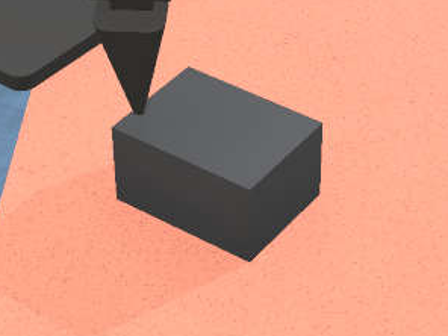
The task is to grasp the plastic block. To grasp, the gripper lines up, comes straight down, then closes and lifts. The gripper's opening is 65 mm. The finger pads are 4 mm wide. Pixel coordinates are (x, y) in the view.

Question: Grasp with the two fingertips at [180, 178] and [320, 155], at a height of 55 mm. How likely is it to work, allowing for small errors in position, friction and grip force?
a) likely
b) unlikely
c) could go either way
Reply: b
